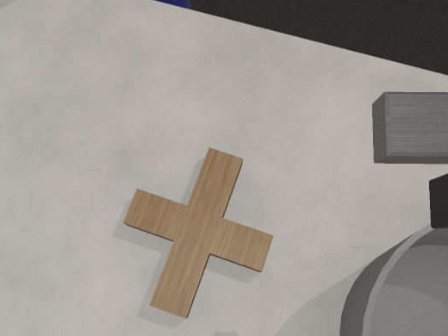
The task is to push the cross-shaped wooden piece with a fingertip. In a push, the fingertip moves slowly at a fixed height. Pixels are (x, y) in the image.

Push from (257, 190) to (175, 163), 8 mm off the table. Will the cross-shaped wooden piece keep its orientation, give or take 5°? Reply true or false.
false
